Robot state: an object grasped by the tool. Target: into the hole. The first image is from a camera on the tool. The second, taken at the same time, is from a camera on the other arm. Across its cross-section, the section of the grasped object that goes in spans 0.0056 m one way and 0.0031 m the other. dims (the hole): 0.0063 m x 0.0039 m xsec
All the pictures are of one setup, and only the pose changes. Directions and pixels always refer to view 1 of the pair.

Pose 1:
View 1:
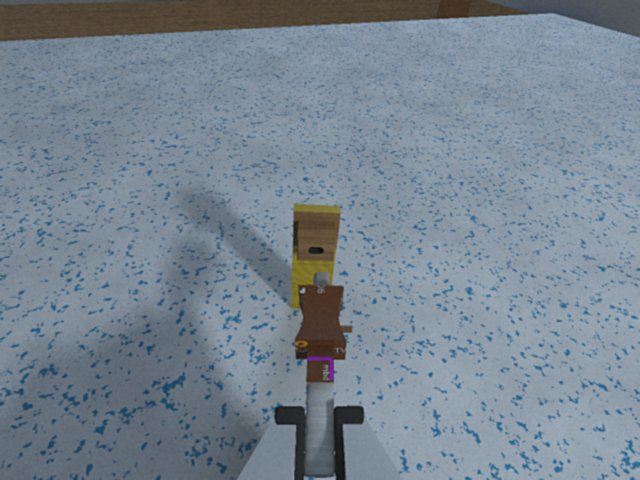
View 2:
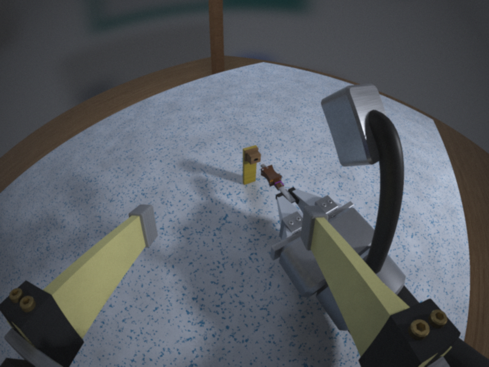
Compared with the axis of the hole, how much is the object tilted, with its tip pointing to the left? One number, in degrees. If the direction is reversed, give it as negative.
-1
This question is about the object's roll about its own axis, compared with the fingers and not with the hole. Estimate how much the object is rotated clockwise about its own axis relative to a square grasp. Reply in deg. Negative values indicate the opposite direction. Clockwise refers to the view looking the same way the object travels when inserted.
0
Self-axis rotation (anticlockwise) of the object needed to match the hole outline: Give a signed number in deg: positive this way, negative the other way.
-4

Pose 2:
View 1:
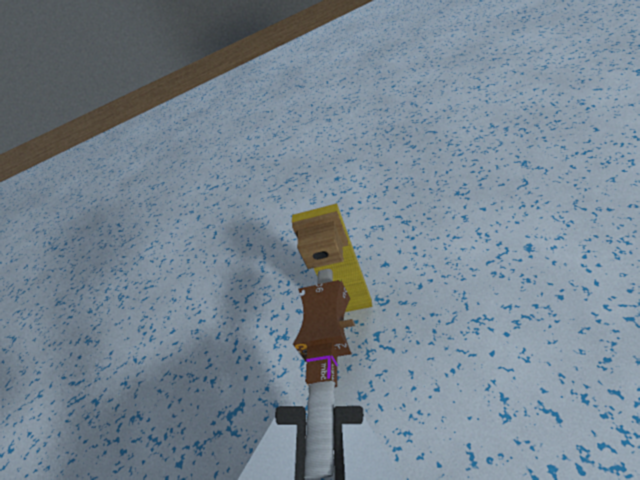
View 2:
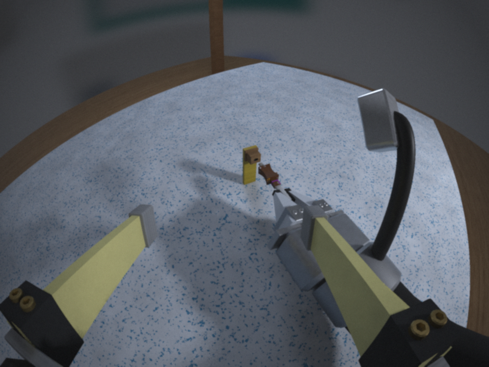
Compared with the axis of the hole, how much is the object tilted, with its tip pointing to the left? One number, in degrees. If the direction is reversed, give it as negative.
-2
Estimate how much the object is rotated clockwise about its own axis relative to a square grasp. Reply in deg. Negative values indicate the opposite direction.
-20
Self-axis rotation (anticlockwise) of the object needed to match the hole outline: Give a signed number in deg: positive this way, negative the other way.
-2

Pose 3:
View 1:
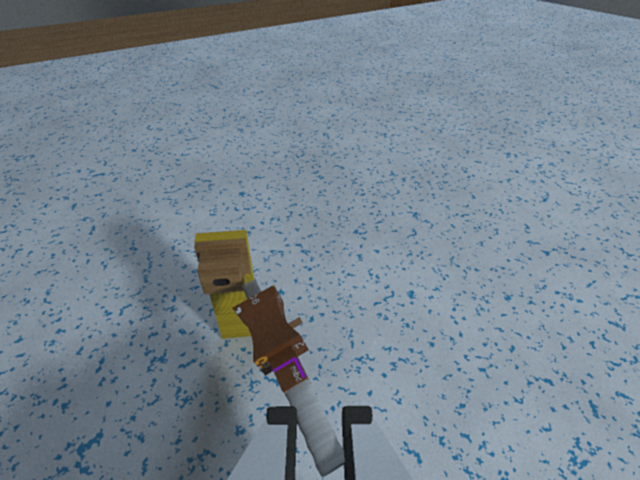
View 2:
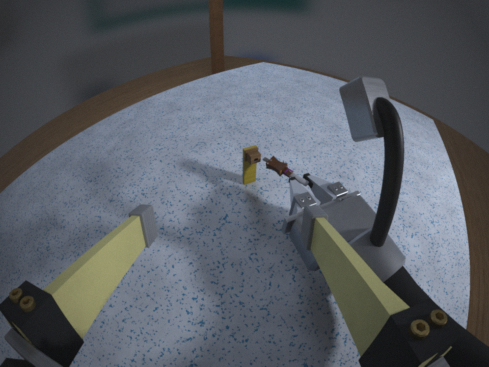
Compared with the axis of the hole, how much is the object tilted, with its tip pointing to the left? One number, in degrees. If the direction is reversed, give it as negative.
+19
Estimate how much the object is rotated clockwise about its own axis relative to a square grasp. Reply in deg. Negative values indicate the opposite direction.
-15
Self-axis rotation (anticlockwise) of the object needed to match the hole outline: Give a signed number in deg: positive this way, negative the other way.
-15

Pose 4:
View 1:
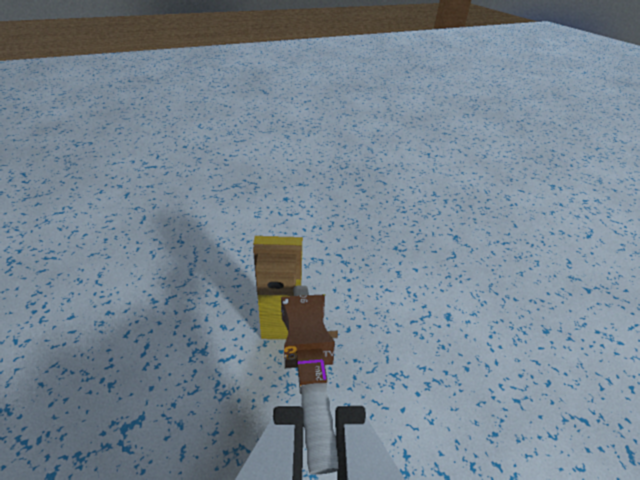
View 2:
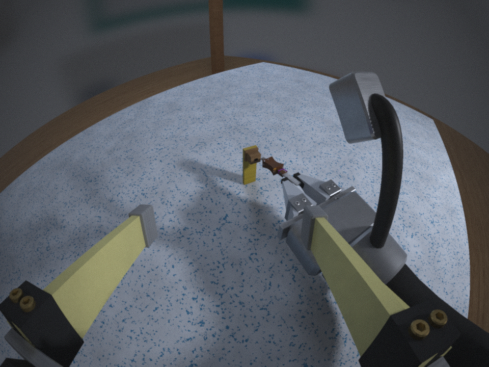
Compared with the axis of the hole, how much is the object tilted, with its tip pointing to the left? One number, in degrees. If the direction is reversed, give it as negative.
+6
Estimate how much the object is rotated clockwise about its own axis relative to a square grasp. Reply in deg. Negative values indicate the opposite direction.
+2
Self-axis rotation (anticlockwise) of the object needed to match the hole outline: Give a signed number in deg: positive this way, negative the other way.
-1
